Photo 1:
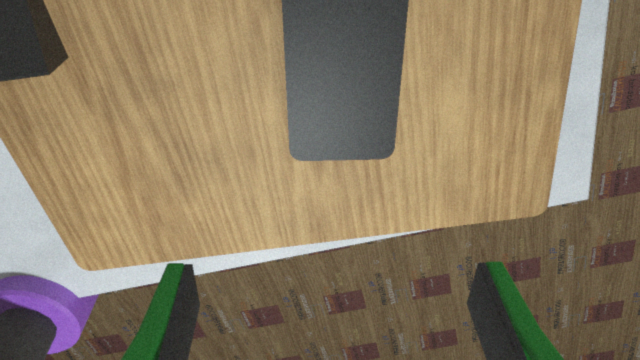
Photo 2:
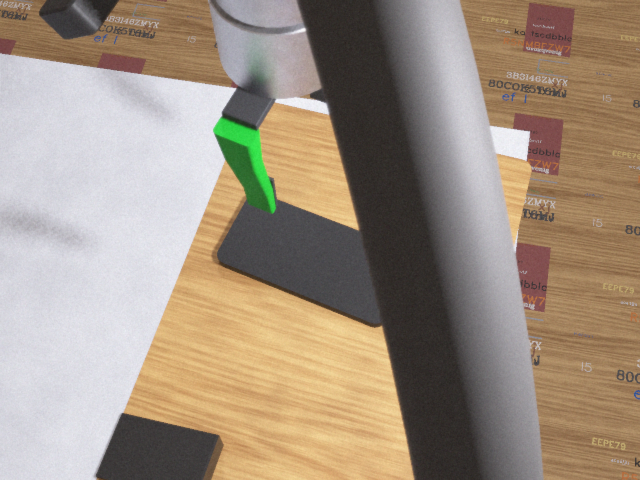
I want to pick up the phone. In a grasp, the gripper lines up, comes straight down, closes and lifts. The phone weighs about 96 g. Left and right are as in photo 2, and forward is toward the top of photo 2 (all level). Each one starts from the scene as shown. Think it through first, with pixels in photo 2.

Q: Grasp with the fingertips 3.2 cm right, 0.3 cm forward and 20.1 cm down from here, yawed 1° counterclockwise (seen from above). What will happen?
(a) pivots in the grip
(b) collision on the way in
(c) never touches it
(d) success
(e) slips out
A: Open fingertips: (323, 310) and (363, 229)
Their height above the table: 0.5 cm
Way in: clear.
The fingers overlap it by 0.4 cm from their tips.
Width at the pads: 7.7 cm
Once gripped, the pads press on it head-on.
Weight: about 96 g
Center of mass: (314, 257), 2.9 cm horizontally from the middle of where it's gripped
The pads can hold that.
Answer: d

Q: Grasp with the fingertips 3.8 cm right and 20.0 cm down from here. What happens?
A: Open fingertips: (328, 313) and (370, 232)
Their height above the table: 0.6 cm
Way in: clear.
The fingers overlap it by 0.3 cm from their tips.
Width at the pads: 7.7 cm
Once gripped, the pads press on it head-on.
Weight: about 96 g
Center of mass: (314, 257), 3.5 cm horizontally from the middle of where it's gripped
The pads can hold that.
Answer: It's held firmly, and lifts cleanly.

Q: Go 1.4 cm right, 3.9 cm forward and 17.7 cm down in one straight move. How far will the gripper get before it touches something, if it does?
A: Path of the gripper's tip: (294, 149) to (322, 221)
Height above the table: 20.6 cm to 2.9 cm
Nothing is in the way.
Answer: All the way

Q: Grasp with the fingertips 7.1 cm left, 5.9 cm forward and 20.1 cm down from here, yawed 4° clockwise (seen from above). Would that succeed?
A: Open fingertips: (203, 253) and (254, 179)
Their height above the table: 0.5 cm
Way in: clear.
The fingers overlap it by 0.5 cm from their tips.
They only catch its edge, so the first finger pushes it aside.
Answer: No.

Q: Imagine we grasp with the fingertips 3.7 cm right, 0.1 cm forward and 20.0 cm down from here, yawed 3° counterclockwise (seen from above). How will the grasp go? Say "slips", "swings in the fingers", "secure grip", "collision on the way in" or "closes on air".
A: Open fingertips: (330, 313) and (368, 230)
Their height above the table: 0.6 cm
Way in: clear.
The fingers overlap it by 0.3 cm from their tips.
Width at the pads: 7.7 cm
Once gripped, the pads press on it head-on.
Weight: about 96 g
Center of mass: (314, 257), 3.4 cm horizontally from the middle of where it's gripped
The pads can hold that.
Answer: secure grip
